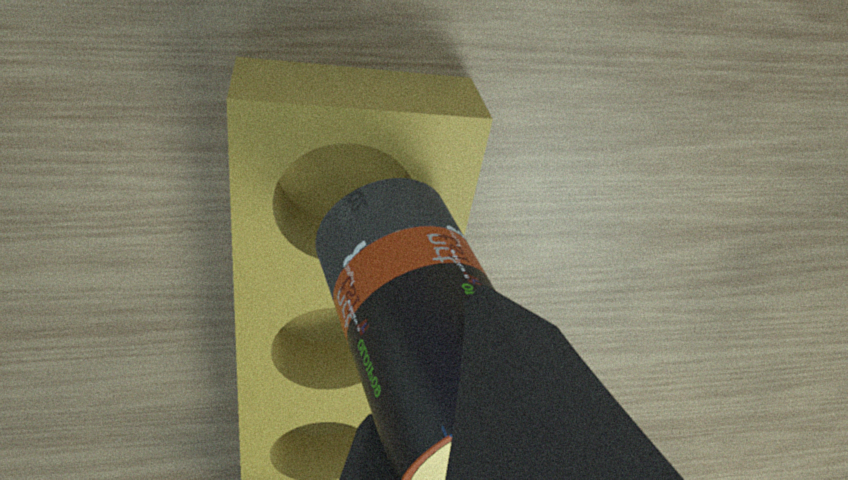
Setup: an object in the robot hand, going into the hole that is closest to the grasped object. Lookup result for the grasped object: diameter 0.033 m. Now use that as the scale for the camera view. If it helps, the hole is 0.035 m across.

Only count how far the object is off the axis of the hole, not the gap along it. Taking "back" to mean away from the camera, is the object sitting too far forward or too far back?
too far back
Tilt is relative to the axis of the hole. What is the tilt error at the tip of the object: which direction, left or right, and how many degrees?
Left, 12°
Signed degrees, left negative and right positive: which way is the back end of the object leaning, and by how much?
+12°
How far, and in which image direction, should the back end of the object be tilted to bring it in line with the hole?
12° to the left
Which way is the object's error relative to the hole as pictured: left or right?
Right
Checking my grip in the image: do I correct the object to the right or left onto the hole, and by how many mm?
Left, 7.9 mm
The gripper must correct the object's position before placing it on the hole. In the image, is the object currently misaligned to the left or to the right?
To the right
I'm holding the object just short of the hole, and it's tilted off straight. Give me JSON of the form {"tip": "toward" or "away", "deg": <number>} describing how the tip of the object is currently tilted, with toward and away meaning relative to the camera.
{"tip": "toward", "deg": 8}
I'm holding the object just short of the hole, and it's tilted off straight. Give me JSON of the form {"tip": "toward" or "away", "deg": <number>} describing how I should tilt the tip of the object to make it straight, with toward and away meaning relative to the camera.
{"tip": "away", "deg": 8}
